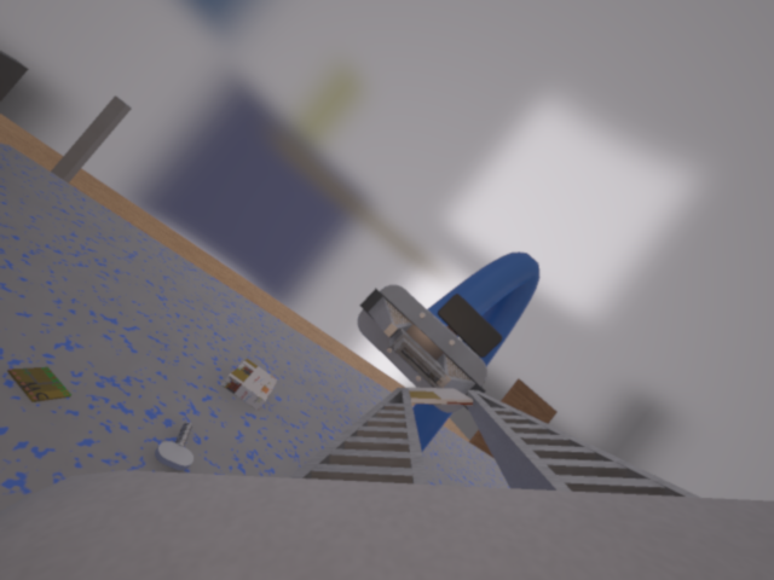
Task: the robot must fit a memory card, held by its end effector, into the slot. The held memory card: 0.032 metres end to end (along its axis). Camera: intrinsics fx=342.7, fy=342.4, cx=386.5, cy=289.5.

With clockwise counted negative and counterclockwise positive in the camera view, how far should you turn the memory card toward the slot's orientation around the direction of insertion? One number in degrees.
-41°

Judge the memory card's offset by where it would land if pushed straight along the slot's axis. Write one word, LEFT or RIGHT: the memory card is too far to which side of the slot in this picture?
RIGHT

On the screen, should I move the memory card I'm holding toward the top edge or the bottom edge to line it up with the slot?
top

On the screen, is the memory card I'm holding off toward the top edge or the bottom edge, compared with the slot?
bottom

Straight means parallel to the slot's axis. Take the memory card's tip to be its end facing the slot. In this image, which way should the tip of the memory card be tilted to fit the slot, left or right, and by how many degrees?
Right, 2 degrees

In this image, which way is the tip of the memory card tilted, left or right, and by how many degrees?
Left, 2 degrees

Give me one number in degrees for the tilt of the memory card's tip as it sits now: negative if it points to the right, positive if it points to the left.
+2°

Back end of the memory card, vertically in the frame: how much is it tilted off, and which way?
8°, up

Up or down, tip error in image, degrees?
Down 8°

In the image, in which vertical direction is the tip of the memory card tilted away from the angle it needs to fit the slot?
Down
